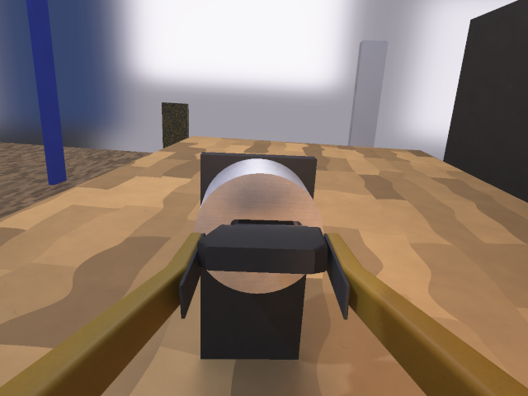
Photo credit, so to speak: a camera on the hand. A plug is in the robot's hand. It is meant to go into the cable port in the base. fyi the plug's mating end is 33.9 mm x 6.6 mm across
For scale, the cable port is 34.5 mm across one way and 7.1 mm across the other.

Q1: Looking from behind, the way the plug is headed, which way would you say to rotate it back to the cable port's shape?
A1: Clockwise.
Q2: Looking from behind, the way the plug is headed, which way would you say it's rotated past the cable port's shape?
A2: Counterclockwise.
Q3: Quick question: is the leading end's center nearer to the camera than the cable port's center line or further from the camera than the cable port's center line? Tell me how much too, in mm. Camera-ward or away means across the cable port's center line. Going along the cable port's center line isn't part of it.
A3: 4.0 mm nearer
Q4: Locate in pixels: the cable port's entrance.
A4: (266, 227)
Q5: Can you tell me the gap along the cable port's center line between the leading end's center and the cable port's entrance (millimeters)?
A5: 16.8
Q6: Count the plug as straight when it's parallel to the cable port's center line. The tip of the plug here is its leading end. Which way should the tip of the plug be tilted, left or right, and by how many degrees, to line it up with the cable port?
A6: Left, 6 degrees
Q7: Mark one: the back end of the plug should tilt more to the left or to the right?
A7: right
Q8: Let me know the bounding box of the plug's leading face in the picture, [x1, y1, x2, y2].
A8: [232, 223, 310, 240]
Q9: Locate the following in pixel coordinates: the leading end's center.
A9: (271, 232)
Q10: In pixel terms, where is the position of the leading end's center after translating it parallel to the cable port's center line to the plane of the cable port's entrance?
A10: (268, 218)
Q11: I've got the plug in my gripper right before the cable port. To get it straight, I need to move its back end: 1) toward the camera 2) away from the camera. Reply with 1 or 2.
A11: 2
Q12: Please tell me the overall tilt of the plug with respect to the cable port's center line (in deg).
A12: 15
